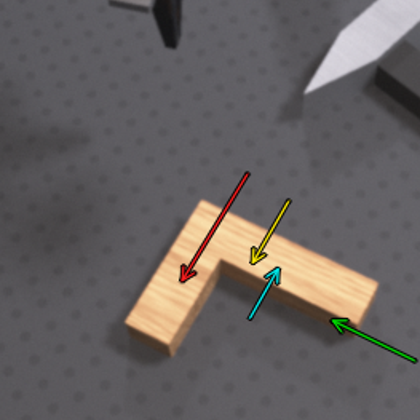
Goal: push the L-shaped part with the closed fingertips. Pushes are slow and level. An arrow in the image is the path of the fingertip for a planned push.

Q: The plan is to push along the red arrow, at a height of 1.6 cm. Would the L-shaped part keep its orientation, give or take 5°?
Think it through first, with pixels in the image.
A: The push goes from [247, 173] to [182, 280].
In the image, it goes mostly down.
The center of mass is at [242, 278].
The push's line passes left of the center of mass.
Pushing down, left of the center of mass, turns it counterclockwise.
Answer: No
